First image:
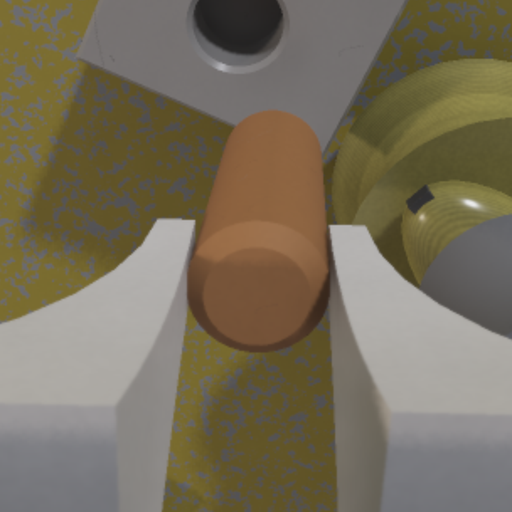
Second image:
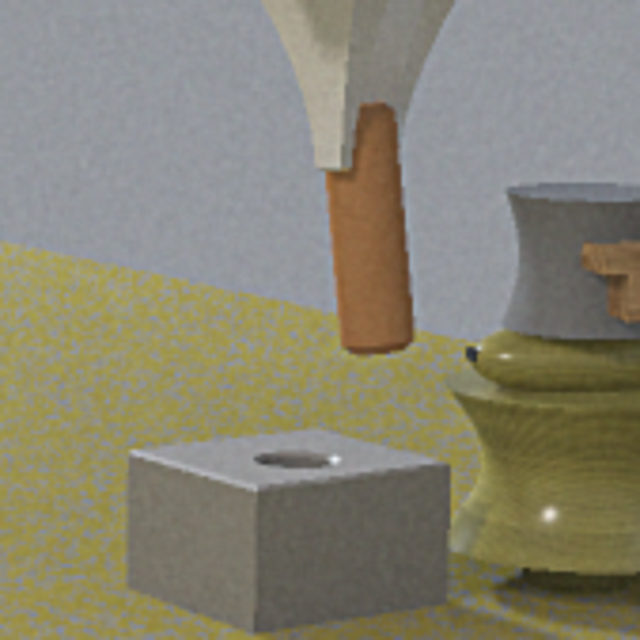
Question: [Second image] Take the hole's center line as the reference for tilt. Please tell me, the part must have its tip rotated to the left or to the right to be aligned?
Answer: To the left.

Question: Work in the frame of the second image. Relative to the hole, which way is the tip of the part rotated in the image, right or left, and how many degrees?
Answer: Right, 6 degrees

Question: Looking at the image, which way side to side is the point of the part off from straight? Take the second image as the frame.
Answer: Right

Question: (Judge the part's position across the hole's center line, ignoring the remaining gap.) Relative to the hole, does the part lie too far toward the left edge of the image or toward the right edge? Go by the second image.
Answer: It lies too far toward the right edge.

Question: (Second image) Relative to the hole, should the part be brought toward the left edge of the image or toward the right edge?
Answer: It should be brought toward the left edge.

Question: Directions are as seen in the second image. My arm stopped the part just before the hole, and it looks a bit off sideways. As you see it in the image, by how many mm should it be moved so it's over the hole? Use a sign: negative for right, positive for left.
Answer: +15.6 mm

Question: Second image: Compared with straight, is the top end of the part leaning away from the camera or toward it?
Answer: Away

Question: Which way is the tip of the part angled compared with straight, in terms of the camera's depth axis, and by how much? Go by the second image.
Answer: Toward the camera, 2°

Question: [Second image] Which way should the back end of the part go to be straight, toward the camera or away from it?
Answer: Toward the camera, by 2°.

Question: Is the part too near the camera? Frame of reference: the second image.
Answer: Yes

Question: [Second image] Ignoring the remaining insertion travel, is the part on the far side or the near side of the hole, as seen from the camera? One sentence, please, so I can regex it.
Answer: It is on the near side.

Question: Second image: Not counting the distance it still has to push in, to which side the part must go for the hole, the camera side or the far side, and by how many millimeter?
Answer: To the far side, 1.0 mm.
